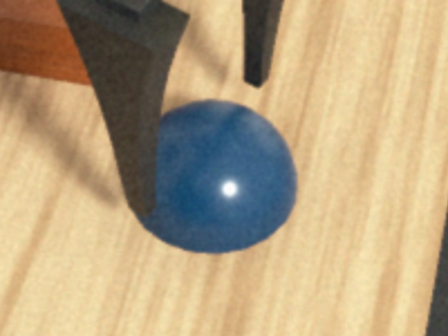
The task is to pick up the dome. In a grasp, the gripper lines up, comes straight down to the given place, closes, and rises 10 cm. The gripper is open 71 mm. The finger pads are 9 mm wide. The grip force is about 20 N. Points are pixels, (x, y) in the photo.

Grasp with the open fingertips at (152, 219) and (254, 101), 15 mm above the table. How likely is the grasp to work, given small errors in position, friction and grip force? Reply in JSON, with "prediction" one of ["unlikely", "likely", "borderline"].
{"prediction": "borderline"}
